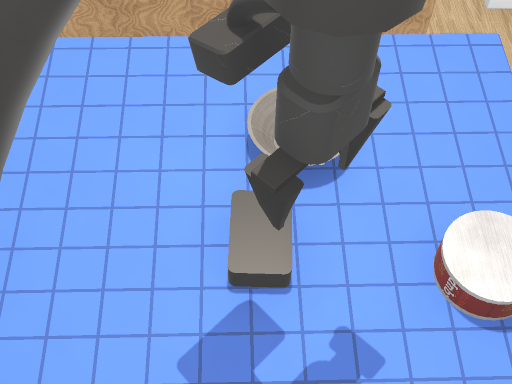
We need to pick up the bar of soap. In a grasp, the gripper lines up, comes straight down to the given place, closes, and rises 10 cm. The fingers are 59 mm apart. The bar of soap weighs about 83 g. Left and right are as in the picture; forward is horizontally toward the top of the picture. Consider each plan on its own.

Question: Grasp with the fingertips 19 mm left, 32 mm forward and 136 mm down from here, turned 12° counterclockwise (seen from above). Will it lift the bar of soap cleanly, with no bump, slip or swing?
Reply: No.

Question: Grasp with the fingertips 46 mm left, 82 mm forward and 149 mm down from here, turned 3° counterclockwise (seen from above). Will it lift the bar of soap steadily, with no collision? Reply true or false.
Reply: false

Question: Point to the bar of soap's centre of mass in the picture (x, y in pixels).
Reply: [260, 237]
